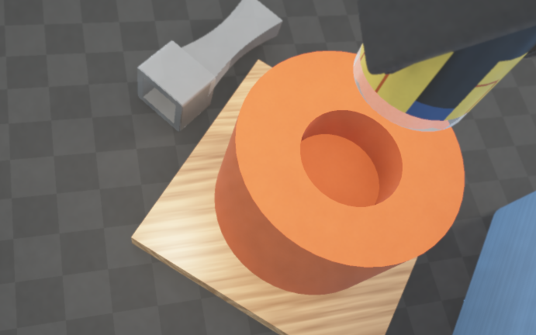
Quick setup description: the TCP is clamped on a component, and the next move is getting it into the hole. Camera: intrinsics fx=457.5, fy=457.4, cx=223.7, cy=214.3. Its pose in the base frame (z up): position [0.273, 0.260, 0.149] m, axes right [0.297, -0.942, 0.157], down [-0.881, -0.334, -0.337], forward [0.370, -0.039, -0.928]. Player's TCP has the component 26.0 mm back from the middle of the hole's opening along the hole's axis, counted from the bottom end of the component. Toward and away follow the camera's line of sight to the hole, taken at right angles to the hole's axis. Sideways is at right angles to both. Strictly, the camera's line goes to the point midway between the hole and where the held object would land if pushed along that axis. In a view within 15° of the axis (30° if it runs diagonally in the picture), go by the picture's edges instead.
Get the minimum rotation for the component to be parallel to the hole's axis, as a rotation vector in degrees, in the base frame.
[3, -4, 0]
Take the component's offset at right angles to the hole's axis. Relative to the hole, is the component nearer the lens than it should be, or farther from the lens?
Farther
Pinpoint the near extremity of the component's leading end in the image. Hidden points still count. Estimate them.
(381, 115)
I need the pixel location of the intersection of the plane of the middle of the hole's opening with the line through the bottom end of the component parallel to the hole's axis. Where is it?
(356, 144)
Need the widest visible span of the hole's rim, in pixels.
109 px
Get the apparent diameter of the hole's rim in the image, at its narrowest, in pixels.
89 px
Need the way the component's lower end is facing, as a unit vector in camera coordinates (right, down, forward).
[-0.13, 0.42, 0.90]
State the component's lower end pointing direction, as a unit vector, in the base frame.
[-0.07, -0.05, -1.00]
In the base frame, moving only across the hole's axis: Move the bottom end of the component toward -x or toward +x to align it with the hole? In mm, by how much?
-x, 4.1 mm
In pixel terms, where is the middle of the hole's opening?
(352, 156)
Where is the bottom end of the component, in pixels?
(406, 87)
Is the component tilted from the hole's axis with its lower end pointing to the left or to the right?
Right
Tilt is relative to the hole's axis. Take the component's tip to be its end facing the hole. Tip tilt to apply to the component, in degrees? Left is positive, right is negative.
+4°
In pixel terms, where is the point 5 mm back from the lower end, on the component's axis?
(418, 71)
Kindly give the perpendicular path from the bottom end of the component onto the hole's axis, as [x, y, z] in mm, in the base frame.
[-4.1, 0.3, 0.0]
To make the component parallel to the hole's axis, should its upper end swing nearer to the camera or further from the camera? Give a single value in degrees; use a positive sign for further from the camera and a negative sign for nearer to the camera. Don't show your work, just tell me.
-3
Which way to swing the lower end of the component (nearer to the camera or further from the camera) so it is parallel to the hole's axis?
Further
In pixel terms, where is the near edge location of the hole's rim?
(320, 191)
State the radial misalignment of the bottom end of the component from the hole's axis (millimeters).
4.1 mm
